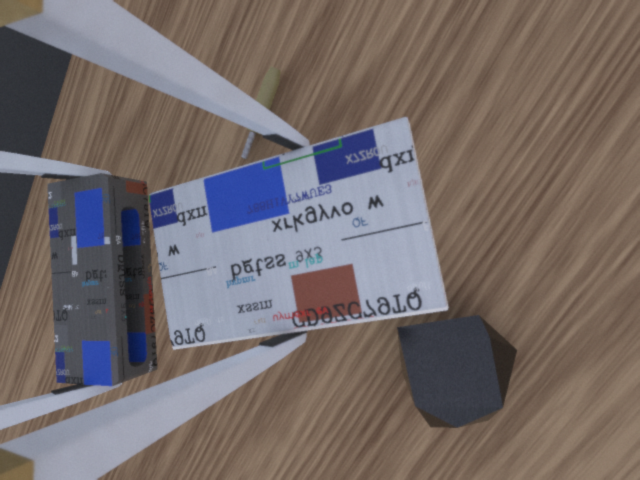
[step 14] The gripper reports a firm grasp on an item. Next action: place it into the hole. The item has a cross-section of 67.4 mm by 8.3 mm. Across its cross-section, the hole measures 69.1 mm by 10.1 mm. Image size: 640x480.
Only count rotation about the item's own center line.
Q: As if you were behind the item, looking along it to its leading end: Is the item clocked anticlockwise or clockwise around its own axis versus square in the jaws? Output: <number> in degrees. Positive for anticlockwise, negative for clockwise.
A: -1
